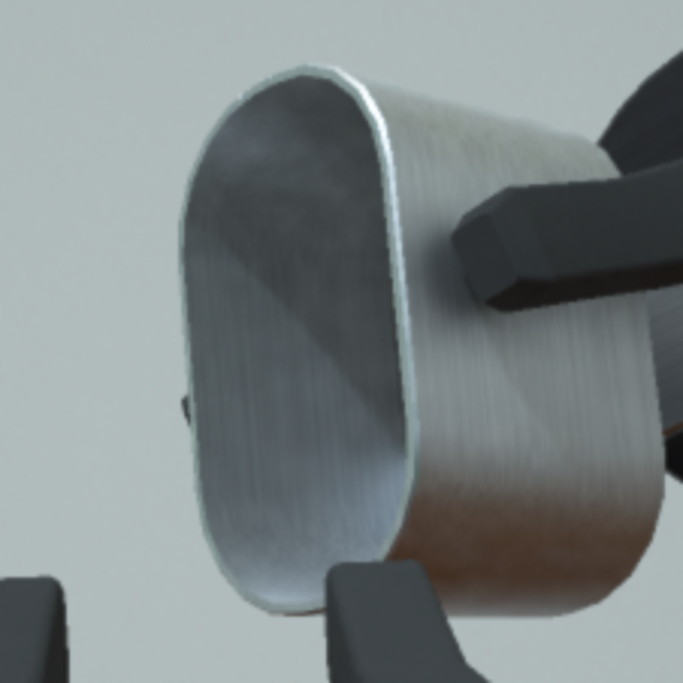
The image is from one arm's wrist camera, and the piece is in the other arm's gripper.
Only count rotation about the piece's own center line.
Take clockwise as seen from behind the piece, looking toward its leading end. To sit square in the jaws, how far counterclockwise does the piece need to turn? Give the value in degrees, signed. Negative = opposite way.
-11
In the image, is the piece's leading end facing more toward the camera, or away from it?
toward
